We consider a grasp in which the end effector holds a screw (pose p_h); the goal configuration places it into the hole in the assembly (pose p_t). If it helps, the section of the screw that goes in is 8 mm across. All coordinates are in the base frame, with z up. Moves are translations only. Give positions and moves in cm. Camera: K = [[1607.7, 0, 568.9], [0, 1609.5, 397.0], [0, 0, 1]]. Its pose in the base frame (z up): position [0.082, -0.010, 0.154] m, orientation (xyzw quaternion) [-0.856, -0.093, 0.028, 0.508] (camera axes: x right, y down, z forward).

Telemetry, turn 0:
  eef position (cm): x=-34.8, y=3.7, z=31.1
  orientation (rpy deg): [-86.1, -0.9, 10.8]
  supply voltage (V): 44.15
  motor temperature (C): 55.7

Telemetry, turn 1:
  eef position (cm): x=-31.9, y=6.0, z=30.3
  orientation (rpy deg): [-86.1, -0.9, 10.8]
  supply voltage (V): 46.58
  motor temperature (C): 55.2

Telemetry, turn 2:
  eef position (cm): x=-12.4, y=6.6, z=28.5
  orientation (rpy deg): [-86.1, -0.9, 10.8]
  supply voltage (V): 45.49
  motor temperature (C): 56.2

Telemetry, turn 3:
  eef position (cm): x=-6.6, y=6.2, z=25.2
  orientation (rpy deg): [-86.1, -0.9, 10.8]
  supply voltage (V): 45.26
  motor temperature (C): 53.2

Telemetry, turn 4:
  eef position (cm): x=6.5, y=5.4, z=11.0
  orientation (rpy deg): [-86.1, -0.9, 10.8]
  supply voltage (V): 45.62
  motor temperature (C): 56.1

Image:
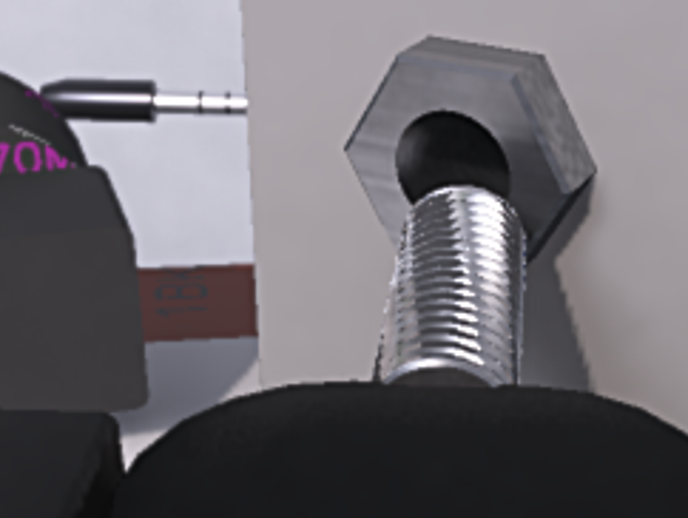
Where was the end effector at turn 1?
x=-31.9, y=6.0, z=30.3

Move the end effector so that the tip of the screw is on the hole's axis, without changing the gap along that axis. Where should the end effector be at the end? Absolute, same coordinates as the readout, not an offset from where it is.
x=6.2, y=5.5, z=11.3
